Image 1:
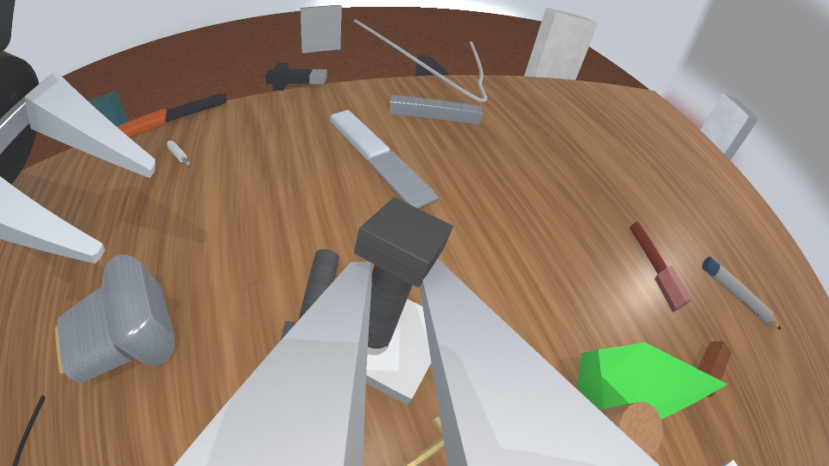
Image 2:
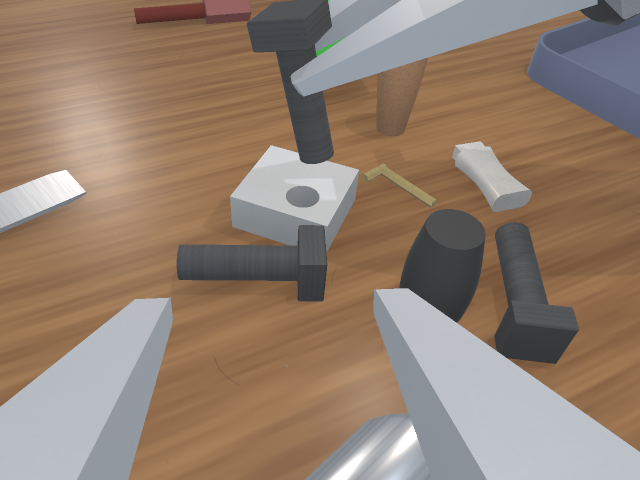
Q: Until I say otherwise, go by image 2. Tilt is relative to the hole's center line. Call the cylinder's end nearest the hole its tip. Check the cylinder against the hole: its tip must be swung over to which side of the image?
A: Left
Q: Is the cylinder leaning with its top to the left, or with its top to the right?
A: Top to the left
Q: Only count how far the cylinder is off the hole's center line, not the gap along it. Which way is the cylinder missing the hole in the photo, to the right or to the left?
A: It's missing it to the right.
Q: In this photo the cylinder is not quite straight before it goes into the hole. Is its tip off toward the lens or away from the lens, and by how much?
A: Toward the lens, 6.6°
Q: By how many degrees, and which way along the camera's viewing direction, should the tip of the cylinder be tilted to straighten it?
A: 6.6° away from the camera
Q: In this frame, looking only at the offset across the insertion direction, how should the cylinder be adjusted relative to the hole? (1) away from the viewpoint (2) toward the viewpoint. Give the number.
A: 2
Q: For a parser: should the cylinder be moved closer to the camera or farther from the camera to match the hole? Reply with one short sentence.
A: It should be moved closer to the camera.
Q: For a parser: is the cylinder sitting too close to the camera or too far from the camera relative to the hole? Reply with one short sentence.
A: It is too far from the camera.
